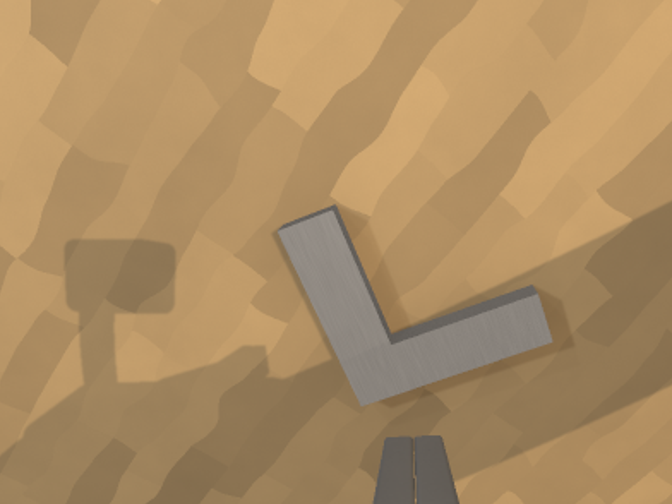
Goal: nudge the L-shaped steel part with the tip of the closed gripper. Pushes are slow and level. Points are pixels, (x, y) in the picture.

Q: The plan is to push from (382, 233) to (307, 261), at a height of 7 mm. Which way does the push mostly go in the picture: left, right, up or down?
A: left

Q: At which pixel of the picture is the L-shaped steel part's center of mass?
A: (402, 322)

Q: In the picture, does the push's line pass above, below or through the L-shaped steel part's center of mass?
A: Above it

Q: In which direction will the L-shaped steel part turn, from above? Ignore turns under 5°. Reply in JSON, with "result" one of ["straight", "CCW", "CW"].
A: {"result": "CCW"}
